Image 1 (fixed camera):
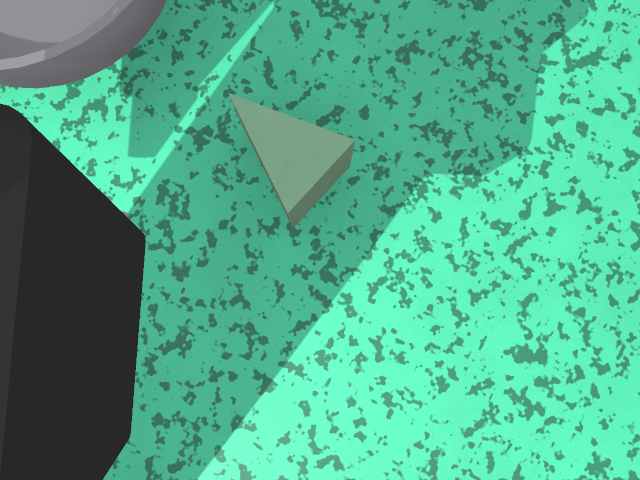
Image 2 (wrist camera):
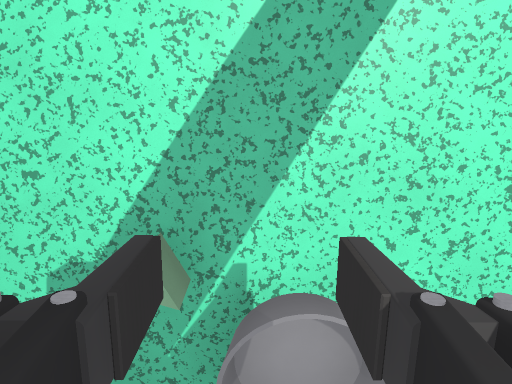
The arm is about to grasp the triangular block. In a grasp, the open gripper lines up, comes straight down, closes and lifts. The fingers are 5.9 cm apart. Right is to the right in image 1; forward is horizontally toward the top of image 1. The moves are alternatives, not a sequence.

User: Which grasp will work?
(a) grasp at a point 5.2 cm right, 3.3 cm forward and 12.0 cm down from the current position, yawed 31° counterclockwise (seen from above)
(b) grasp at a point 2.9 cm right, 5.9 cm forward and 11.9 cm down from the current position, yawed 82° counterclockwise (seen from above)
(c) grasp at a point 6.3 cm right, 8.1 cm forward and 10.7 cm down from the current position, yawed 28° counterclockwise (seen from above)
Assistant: (c)

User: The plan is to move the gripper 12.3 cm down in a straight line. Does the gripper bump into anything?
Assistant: No

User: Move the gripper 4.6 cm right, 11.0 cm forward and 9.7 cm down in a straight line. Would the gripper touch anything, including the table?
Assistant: Yes

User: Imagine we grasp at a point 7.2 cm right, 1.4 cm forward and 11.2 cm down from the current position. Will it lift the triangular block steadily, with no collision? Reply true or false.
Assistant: false

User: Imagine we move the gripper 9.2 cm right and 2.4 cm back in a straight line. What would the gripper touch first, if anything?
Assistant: Nothing

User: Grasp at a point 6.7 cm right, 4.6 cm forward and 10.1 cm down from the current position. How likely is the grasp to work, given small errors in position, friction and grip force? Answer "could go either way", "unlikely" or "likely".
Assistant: could go either way

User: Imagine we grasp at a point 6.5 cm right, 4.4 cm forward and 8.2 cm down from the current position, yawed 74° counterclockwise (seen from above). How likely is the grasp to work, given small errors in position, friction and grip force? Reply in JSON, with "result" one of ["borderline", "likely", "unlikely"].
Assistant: {"result": "unlikely"}

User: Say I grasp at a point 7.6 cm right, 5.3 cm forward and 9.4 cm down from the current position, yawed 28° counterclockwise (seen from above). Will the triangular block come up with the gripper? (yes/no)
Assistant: yes

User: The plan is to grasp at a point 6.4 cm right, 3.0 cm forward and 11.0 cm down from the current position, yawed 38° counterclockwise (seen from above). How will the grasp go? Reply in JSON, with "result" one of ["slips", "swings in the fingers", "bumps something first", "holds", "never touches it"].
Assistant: {"result": "bumps something first"}
